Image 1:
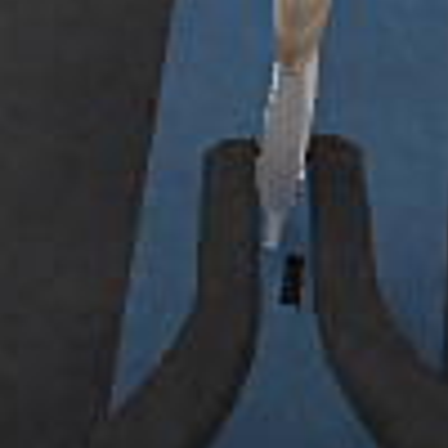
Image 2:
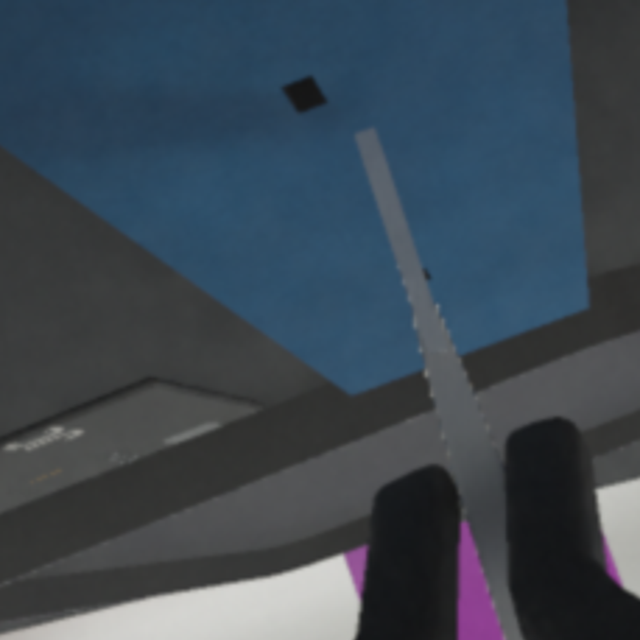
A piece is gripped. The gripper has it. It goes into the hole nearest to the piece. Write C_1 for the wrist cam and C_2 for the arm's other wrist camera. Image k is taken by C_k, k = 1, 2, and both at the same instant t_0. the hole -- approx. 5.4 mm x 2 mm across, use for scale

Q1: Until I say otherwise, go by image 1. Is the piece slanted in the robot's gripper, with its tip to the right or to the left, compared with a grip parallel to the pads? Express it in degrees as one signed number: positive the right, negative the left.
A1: -2.5
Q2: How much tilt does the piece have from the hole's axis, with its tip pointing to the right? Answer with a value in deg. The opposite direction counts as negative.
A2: -1.5
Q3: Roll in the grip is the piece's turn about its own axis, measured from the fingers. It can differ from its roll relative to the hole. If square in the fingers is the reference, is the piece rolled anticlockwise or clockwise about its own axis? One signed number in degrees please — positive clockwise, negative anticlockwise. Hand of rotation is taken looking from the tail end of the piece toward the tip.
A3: 11.5
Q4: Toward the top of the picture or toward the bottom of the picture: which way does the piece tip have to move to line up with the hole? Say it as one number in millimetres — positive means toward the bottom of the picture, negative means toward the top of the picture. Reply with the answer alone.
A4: 5.4
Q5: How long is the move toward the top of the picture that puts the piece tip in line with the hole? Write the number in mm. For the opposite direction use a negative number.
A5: -5.4
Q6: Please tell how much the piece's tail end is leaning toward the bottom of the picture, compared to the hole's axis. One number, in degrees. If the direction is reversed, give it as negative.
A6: -0.9
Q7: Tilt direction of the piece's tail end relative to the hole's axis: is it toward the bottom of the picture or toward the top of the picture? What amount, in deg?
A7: up, 0.9°
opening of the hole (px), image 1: x=292, y=280
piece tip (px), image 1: x=275, y=226
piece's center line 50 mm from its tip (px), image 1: x=297, y=45
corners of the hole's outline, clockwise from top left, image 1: x=285, y=255, x=304, y=256, x=299, y=306, x=280, y=304
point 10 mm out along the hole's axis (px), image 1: x=294, y=262
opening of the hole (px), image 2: x=305, y=95
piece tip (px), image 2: x=367, y=141
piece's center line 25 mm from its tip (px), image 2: x=494, y=519
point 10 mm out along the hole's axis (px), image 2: x=360, y=250
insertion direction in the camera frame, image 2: [-0.34, -0.94, 0.09]
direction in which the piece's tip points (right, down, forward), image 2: [-0.32, -0.95, 0.07]
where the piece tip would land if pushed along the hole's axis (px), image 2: x=355, y=106
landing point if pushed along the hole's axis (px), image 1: x=275, y=231
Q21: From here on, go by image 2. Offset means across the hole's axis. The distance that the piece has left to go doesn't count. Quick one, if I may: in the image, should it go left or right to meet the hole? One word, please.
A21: left
